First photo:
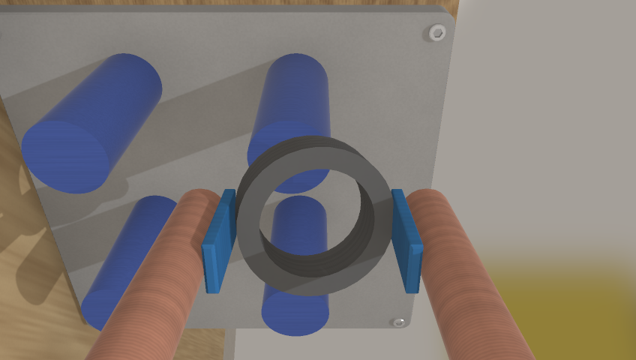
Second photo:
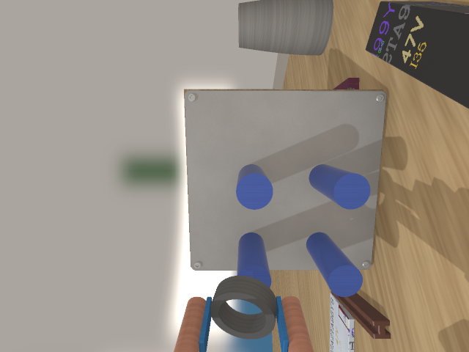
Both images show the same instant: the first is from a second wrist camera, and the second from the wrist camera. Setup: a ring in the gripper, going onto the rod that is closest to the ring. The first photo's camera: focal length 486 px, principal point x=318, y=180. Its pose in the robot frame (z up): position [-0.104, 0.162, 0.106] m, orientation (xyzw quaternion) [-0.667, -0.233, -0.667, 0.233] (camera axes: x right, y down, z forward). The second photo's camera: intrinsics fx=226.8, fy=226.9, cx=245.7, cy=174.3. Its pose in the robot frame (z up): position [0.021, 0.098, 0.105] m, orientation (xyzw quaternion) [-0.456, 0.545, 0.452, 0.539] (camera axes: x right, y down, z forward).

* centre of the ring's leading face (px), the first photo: x=309, y=206
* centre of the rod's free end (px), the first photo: x=289, y=159
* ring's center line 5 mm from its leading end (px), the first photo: x=313, y=215
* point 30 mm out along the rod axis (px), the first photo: x=281, y=240
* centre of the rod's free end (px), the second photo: x=253, y=281
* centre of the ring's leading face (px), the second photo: x=245, y=298
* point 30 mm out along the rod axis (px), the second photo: x=256, y=323
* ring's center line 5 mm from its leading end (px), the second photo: x=243, y=307
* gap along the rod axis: 16.6 mm
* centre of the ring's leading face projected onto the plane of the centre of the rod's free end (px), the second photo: x=245, y=278
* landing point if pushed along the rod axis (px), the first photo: x=310, y=166
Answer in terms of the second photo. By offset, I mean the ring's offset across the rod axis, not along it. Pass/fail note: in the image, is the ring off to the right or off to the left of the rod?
Off to the left
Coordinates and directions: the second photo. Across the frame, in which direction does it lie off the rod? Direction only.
left
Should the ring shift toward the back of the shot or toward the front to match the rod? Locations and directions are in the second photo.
Toward the back
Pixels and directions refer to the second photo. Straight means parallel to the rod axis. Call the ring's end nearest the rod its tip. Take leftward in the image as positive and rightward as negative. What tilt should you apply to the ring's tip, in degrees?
12°
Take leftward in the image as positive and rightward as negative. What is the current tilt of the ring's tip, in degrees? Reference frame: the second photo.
-12°
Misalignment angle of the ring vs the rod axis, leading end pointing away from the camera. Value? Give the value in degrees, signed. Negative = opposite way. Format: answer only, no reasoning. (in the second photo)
-14
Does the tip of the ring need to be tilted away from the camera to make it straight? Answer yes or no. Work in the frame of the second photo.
yes
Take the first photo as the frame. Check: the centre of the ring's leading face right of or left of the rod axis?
right
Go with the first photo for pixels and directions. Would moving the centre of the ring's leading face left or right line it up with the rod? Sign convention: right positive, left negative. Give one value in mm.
-5.0
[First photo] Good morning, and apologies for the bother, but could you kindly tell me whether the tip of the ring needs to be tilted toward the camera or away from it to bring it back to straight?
Toward
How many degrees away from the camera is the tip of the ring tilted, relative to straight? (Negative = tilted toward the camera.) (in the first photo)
15°
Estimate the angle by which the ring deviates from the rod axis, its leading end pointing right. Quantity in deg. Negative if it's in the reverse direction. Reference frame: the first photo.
-10
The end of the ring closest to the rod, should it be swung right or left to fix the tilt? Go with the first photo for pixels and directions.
It should be swung right.
